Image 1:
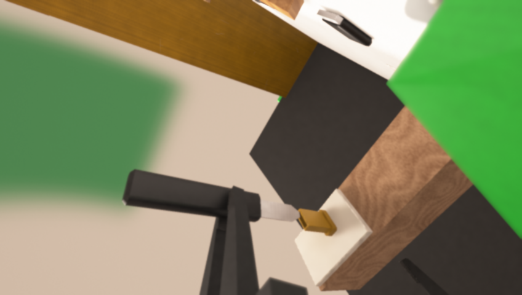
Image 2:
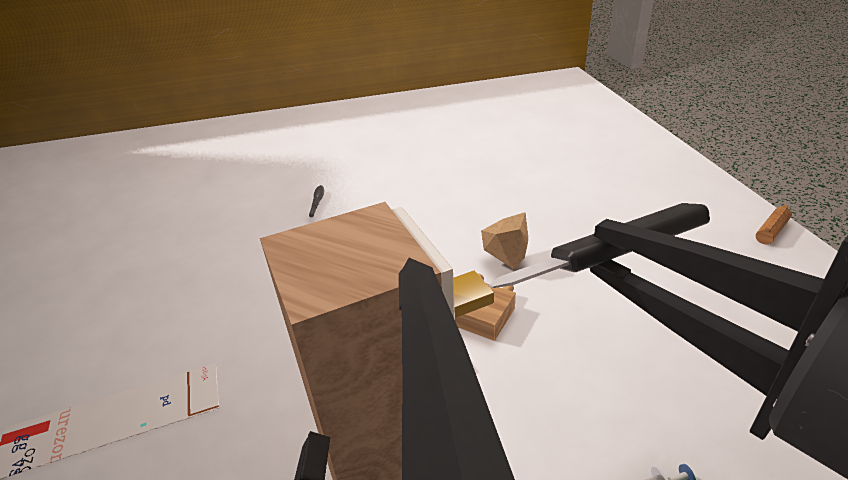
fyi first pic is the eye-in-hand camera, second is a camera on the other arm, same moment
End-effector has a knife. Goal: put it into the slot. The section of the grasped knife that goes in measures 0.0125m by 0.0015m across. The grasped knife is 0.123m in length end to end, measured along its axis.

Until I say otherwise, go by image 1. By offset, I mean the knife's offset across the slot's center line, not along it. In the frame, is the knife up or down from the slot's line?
It's up from the line in the frame.

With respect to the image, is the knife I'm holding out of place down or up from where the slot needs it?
up

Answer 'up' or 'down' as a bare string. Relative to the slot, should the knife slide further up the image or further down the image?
down

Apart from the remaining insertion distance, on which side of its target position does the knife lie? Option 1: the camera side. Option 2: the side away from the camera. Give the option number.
1

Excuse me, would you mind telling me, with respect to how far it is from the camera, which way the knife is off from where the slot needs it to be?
Too near the camera

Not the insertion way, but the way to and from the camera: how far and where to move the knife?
1.0 mm farther from the camera

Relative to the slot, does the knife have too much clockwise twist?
Yes.

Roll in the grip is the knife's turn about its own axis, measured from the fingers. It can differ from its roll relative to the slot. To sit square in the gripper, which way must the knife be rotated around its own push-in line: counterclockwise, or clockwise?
It must be rotated counterclockwise, by 25.9 degrees.
